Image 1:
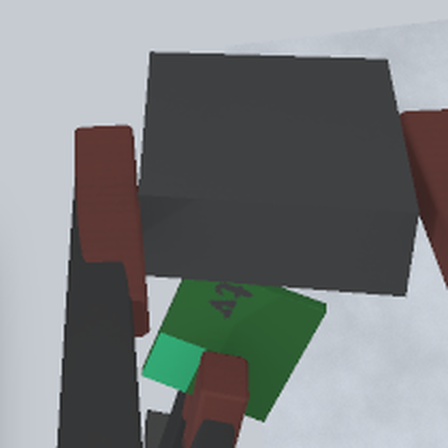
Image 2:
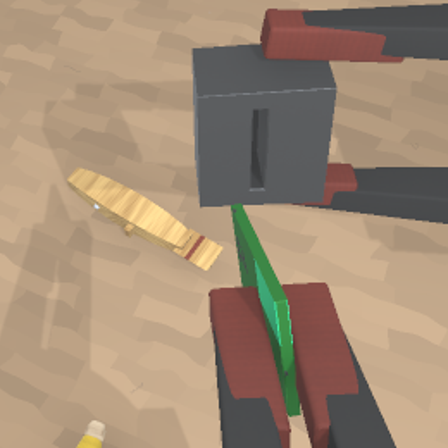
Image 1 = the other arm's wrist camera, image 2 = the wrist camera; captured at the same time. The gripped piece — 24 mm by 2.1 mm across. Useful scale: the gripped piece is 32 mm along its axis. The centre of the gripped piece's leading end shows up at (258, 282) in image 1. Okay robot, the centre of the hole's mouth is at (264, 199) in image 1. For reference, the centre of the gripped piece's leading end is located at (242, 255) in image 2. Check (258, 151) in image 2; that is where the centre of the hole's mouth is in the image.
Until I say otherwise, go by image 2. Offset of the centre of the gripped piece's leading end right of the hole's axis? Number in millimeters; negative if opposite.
-6.8
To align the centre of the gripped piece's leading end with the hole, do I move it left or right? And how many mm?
Right, 6.8 mm
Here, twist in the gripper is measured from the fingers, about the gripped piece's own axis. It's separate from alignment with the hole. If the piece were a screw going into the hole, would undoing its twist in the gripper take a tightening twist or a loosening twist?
It would take a tightening twist of 4.9 degrees.
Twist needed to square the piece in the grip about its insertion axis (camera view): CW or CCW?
CW
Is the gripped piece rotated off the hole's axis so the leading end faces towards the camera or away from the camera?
Away
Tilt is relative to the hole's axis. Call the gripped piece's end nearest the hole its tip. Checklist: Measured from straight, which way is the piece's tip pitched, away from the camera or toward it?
The tip is pitched 17.4° away from the camera.
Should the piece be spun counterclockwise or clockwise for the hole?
Clockwise
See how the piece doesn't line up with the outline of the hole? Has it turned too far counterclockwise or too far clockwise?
counterclockwise
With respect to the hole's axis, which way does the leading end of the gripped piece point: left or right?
Left
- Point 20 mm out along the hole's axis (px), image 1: (261, 282)
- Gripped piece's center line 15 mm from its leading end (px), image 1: (231, 337)
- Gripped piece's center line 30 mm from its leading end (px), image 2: (285, 353)
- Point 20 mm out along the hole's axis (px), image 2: (271, 218)
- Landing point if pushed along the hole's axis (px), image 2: (228, 153)
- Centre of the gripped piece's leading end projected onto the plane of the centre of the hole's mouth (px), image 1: (262, 165)
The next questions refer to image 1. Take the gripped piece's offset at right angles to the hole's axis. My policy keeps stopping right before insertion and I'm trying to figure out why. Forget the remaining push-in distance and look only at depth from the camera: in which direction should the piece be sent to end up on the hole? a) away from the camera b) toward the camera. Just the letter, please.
b
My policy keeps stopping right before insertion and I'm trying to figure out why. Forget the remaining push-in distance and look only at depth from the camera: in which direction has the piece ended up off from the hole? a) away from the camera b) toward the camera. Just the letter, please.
a
